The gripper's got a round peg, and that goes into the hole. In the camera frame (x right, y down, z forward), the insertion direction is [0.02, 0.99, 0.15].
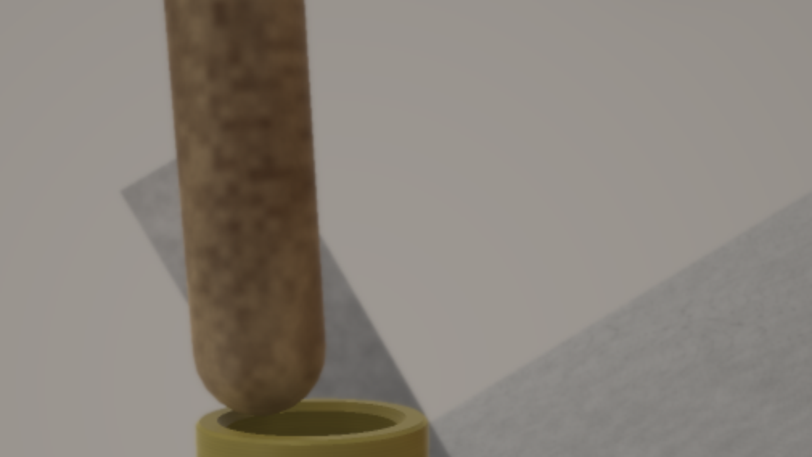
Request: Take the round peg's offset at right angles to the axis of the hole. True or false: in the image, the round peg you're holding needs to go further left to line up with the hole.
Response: False

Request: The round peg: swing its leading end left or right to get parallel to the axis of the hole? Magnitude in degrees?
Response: left, 3°

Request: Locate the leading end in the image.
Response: (264, 413)

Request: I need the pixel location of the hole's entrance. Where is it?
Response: (311, 417)

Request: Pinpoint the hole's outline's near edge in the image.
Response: (313, 434)

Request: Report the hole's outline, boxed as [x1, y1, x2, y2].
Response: [226, 402, 396, 434]

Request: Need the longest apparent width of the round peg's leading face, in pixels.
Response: 26 px

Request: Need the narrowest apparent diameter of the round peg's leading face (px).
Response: 5 px

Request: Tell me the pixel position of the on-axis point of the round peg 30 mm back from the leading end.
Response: (243, 119)

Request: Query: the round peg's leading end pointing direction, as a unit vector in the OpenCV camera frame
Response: [0.06, 0.98, 0.18]

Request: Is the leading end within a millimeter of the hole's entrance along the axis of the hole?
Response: yes

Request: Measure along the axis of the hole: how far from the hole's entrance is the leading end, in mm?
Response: 0.2 mm

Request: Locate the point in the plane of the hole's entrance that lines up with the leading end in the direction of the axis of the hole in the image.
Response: (264, 415)

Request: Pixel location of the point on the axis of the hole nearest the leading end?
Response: (311, 415)

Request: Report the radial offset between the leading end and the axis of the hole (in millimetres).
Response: 5.2 mm
